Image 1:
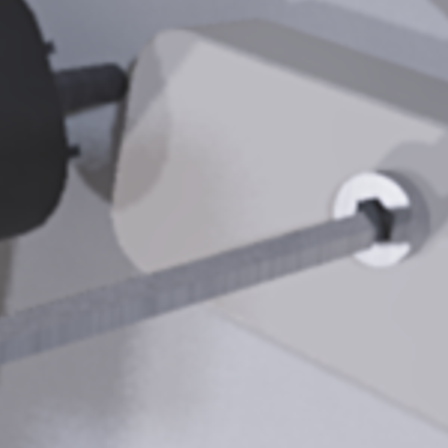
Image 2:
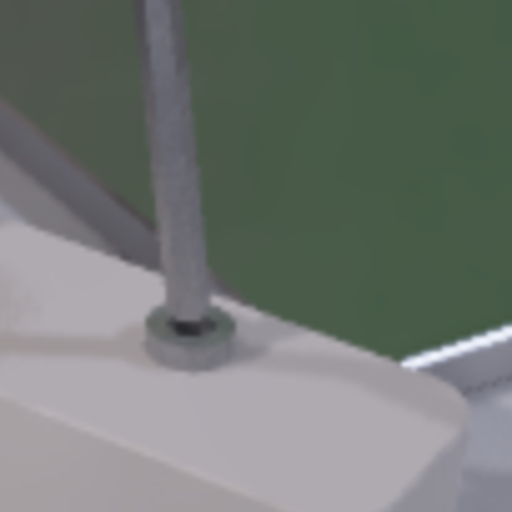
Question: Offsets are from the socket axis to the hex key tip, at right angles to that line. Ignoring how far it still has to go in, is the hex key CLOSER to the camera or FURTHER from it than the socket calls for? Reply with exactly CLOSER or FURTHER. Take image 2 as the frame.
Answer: CLOSER
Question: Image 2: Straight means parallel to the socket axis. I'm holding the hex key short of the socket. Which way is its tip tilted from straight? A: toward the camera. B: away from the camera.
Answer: B
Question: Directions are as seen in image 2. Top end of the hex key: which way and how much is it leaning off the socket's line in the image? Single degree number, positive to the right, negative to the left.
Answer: -9.8°
